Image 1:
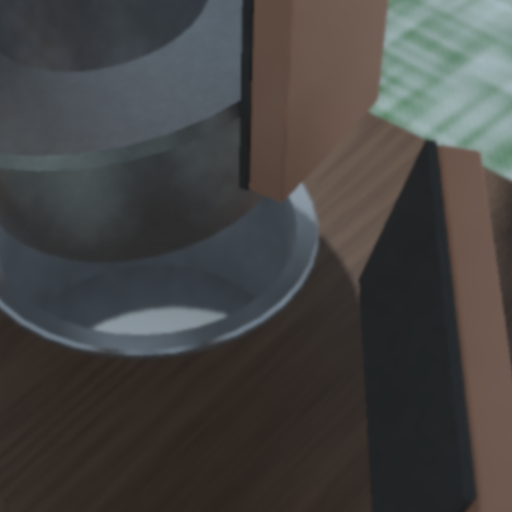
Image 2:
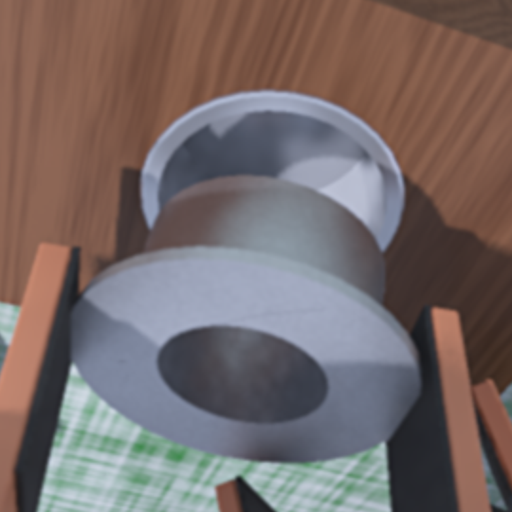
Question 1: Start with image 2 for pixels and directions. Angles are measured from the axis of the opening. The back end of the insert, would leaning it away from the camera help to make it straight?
No
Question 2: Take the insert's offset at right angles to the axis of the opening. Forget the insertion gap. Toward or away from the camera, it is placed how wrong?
Too far away from the camera
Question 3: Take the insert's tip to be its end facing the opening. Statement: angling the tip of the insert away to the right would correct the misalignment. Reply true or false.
false
